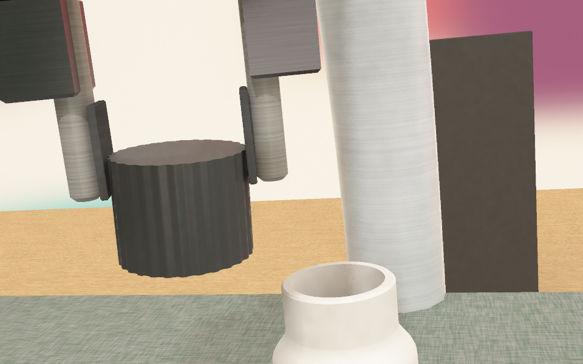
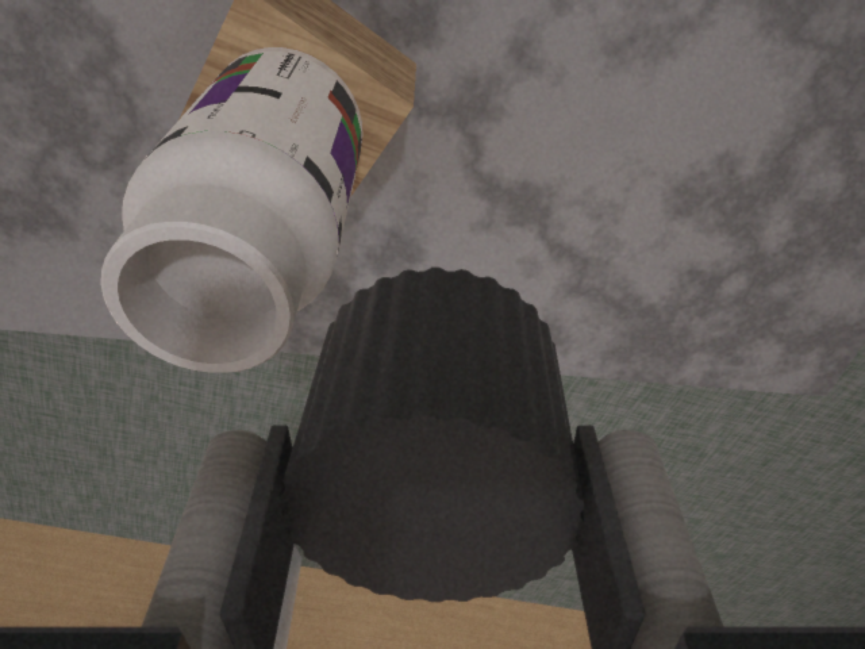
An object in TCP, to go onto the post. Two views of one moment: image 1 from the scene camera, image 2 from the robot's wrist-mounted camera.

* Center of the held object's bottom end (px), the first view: (186, 253)
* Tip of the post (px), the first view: (337, 279)
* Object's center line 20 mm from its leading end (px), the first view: (181, 188)
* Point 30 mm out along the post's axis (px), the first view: (329, 182)
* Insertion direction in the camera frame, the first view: [0.09, 0.98, 0.20]
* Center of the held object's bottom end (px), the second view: (439, 366)
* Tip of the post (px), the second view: (198, 306)
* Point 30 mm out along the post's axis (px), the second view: (136, 431)
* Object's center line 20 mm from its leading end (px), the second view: (434, 457)
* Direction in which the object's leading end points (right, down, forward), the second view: [0.04, -0.60, 0.80]
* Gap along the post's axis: 12.4 mm
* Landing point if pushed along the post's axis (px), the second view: (438, 320)
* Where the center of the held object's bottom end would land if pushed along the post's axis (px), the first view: (192, 292)
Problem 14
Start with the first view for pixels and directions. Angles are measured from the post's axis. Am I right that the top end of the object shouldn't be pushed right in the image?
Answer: Yes
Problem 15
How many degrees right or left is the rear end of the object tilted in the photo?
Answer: 3° right.
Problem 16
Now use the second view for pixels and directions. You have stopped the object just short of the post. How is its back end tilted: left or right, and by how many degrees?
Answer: Left, 3°
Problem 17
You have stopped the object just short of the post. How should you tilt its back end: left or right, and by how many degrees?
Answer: Right, 3°
